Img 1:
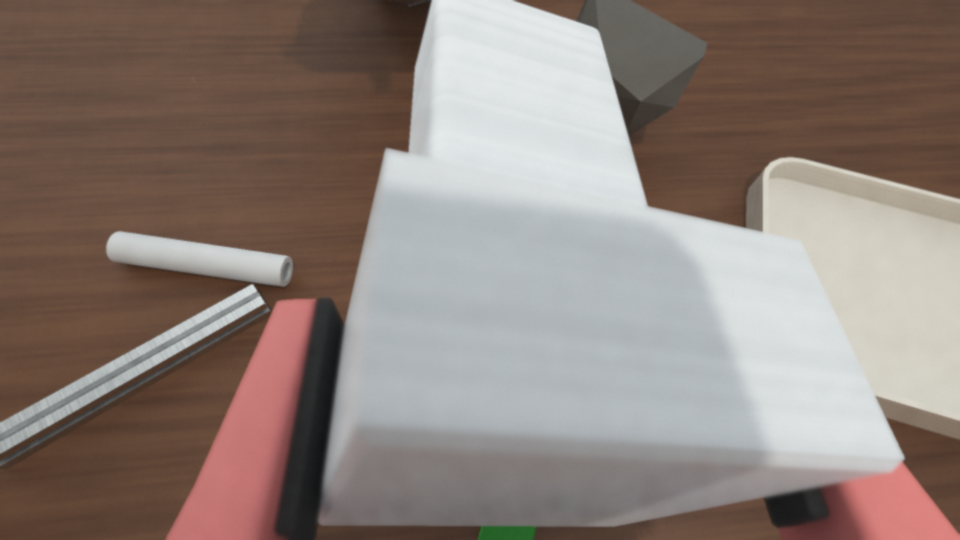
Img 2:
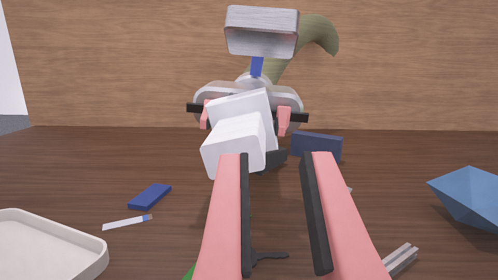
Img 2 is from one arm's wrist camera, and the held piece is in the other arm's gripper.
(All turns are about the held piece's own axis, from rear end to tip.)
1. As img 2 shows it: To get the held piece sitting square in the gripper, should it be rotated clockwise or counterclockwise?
clockwise
